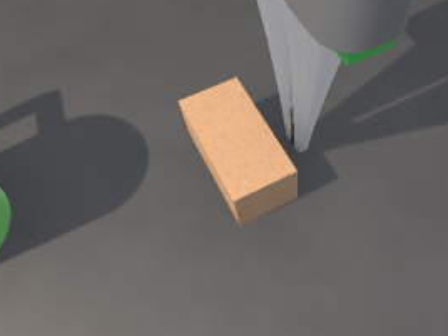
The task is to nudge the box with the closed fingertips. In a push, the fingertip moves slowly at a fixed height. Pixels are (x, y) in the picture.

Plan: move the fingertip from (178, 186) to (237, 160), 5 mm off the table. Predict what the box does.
It slides along with almost no turn.
